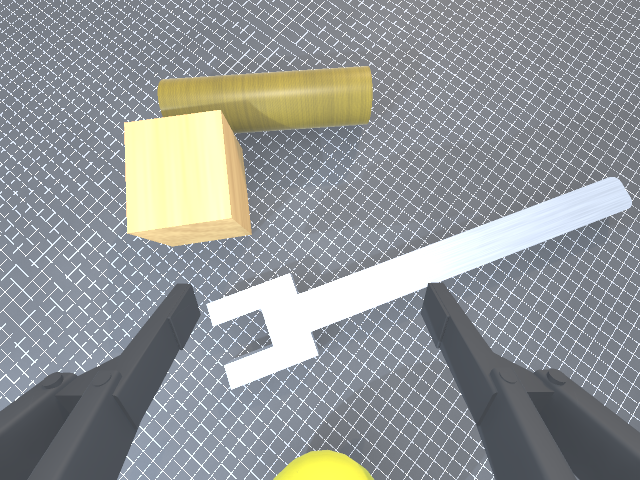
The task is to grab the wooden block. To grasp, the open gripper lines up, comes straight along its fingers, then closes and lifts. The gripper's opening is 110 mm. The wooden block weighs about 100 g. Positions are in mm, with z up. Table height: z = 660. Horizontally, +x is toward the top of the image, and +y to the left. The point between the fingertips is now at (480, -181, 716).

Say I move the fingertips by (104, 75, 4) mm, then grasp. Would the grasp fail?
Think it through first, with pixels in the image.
Open fingertips: (69, 101) and (274, 100)
Their height above the table: 60 mm
Way in: clear.
Between the pads: nothing. They close 10 mm short of it.
Answer: Yes.
